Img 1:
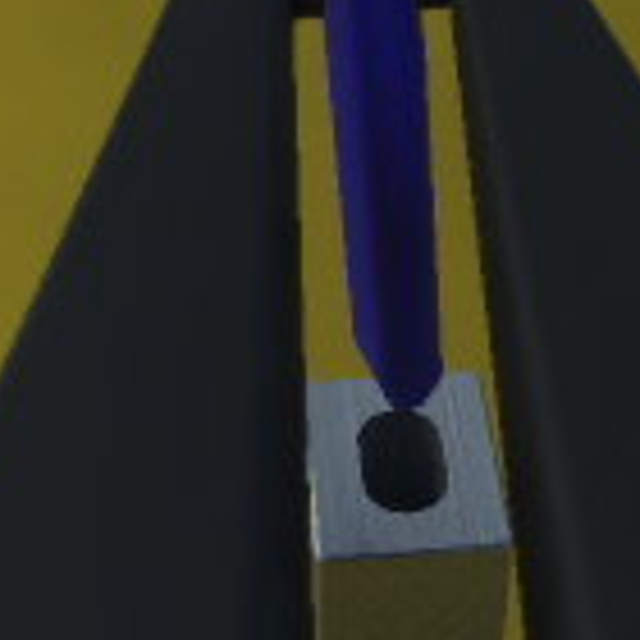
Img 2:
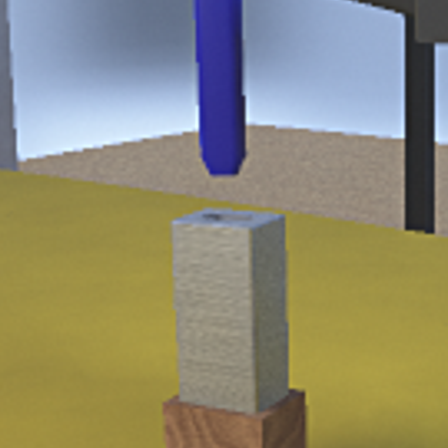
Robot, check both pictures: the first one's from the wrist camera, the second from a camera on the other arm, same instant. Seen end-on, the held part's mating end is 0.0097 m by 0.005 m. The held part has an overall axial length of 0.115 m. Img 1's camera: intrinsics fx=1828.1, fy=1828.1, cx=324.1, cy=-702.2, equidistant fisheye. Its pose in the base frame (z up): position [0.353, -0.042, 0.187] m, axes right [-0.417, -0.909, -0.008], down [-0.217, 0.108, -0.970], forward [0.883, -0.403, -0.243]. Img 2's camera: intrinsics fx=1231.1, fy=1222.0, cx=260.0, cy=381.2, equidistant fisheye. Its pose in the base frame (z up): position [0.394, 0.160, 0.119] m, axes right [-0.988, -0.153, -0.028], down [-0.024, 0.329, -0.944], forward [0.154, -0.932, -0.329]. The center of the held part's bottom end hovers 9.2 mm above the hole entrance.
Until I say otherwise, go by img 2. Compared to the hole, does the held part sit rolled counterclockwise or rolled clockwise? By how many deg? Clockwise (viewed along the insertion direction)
16° counterclockwise
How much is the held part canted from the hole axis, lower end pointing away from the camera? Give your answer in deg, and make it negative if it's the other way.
4
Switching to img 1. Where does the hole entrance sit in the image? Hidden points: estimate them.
(402, 460)
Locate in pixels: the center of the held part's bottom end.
(399, 384)
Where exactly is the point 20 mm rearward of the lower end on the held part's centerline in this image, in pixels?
(386, 211)
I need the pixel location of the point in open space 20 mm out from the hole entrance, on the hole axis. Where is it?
(407, 294)
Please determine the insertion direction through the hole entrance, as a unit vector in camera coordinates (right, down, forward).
[0.01, 0.97, 0.24]
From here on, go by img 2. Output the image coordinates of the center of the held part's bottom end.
(224, 174)
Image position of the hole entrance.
(228, 217)
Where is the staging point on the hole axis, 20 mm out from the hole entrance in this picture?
(224, 123)
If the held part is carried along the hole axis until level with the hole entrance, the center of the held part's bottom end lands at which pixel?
(225, 217)
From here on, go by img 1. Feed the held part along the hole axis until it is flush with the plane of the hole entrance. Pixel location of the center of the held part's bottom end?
(398, 456)
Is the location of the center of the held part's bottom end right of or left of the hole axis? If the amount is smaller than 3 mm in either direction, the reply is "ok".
ok
